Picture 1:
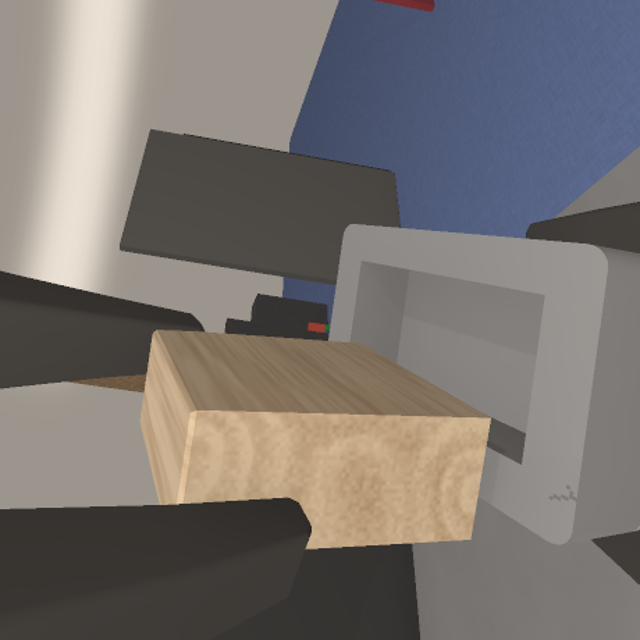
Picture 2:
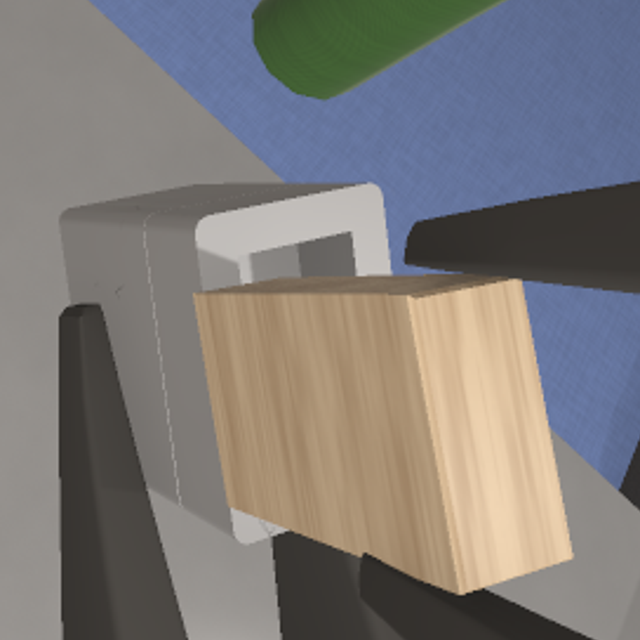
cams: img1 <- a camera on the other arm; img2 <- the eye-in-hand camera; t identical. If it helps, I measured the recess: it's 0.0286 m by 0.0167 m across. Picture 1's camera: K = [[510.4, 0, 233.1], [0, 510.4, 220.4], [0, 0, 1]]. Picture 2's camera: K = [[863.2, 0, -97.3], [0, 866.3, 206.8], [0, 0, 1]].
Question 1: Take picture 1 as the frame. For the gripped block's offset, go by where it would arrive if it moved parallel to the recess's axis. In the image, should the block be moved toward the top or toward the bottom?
Top
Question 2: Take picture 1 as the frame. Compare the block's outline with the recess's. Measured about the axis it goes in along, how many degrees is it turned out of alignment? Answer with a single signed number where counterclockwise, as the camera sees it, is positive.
-2 degrees
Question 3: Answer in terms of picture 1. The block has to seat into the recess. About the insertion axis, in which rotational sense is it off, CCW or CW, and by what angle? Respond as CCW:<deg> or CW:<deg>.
CW:2
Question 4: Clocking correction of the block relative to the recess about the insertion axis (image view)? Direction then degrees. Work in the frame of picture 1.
CCW 2 deg
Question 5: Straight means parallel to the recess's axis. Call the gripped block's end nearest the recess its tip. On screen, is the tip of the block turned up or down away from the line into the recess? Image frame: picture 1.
down
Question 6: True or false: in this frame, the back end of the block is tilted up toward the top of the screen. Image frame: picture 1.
True
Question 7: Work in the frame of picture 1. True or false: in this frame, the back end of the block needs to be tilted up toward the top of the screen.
False
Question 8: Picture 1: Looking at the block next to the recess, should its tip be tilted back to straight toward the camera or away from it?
Its tip should be tilted back away from the camera.
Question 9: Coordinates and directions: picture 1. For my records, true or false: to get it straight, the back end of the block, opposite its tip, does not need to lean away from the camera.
True
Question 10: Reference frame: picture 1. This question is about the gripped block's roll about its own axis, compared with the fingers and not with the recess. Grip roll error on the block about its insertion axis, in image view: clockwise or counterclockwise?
counterclockwise
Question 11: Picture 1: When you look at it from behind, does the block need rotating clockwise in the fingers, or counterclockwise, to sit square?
clockwise
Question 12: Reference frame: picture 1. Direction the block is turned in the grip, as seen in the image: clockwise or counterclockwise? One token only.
counterclockwise
